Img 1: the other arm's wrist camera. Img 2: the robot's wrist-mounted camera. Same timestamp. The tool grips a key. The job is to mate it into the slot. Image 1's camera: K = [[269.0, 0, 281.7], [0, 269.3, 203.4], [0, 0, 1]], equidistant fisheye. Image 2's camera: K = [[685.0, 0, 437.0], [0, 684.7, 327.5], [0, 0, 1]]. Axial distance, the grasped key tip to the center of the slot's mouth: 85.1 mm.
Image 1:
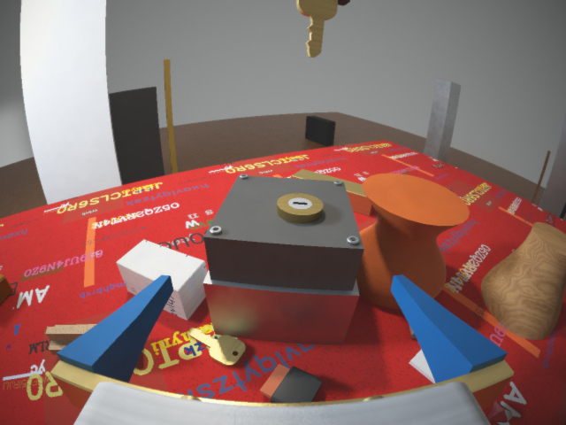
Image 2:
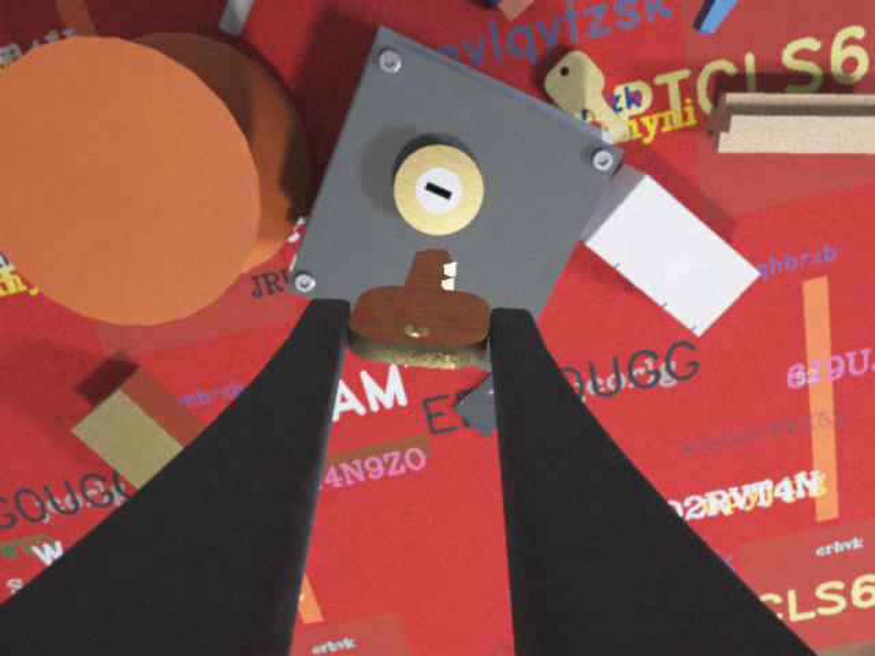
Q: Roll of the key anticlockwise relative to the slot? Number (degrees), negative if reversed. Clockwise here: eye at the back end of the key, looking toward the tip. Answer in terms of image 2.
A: 20
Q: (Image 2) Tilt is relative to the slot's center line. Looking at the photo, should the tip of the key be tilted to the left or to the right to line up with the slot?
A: To the left.
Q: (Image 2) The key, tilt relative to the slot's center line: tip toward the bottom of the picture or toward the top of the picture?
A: Up
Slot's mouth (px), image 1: (300, 203)
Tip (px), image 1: (311, 57)
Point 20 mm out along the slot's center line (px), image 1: (302, 172)
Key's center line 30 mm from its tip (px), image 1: (317, 4)
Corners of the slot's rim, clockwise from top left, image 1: (293, 201), (307, 202), (307, 205), (292, 204)
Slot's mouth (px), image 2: (438, 190)
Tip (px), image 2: (438, 255)
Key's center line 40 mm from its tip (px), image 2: (415, 342)
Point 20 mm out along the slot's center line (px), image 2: (439, 202)
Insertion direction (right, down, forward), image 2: [-0.01, -0.35, 0.94]
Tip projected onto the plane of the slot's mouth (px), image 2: (436, 188)
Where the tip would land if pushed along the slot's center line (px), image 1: (301, 203)
